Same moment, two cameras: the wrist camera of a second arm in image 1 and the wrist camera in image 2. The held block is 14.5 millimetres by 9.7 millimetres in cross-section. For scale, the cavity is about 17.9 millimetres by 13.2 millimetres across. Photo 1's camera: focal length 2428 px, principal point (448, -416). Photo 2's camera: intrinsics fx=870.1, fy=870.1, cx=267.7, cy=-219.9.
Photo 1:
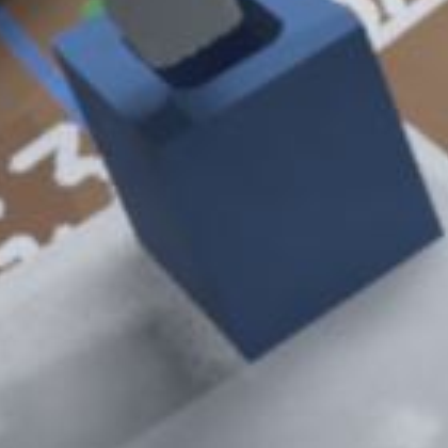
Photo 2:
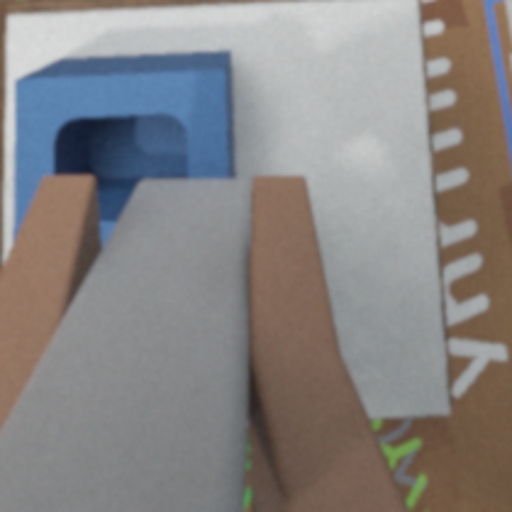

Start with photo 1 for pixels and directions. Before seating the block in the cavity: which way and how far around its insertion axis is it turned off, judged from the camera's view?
clockwise 3°
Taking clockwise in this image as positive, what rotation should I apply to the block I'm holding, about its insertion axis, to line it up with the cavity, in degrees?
-3°
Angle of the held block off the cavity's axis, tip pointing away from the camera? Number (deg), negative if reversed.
0
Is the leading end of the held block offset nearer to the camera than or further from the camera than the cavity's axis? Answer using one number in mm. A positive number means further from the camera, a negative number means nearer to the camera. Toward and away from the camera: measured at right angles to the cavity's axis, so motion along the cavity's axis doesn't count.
-11.2
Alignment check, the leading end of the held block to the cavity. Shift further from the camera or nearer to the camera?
further
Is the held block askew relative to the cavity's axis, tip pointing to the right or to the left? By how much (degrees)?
0°
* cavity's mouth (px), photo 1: (201, 32)
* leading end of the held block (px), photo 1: (174, 20)
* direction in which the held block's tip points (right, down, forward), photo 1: [0.29, 0.88, 0.38]
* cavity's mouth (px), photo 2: (120, 167)
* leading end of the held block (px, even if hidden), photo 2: (194, 220)
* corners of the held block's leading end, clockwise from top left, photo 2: (141, 182), (249, 182), (249, 258), (138, 259)
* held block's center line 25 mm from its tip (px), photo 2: (174, 297)
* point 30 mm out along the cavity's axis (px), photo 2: (72, 237)
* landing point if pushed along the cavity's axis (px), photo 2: (199, 201)
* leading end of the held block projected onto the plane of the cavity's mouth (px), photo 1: (205, 93)
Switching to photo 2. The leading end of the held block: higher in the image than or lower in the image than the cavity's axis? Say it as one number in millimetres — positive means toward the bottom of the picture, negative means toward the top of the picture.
4.1
